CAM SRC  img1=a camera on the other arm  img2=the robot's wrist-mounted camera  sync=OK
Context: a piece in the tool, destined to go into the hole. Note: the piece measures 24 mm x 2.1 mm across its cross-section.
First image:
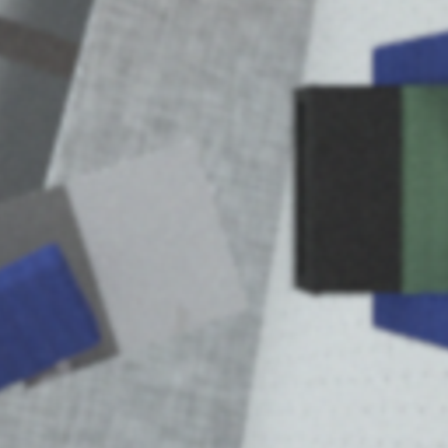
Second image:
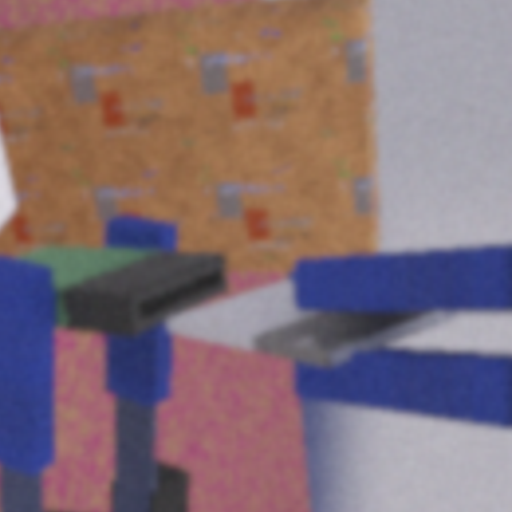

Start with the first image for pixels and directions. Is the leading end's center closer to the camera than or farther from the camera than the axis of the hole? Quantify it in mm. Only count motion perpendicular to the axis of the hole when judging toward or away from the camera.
0 mm

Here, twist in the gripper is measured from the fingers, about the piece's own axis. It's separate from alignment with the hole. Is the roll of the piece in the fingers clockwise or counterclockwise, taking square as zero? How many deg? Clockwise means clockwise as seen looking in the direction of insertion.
Counterclockwise, 14°

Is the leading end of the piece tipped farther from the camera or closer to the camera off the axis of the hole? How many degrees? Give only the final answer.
Closer, 3°

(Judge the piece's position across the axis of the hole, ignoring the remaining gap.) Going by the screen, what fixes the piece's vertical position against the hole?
Bring it higher

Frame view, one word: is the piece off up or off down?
down
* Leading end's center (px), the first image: (221, 223)
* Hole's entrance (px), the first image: (300, 189)
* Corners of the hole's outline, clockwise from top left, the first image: (296, 101), (304, 100), (304, 278), (296, 276)
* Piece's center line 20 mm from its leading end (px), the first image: (82, 271)
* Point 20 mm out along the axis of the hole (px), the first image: (161, 190)
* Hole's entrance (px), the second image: (182, 293)
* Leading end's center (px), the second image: (228, 305)
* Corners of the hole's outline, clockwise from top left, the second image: (138, 304), (221, 268), (222, 283), (139, 321)
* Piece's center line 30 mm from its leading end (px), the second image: (383, 332)
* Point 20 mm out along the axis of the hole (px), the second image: (293, 301)
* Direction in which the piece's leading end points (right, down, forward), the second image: [-0.50, -0.12, 0.86]
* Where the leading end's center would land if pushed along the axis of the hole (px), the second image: (166, 300)
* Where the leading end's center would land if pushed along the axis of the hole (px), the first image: (300, 222)

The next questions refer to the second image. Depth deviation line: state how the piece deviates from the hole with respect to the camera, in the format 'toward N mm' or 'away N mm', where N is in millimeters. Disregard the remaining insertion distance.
toward 4 mm

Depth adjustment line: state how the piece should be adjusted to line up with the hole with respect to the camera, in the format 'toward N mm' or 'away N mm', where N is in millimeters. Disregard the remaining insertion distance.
away 4 mm
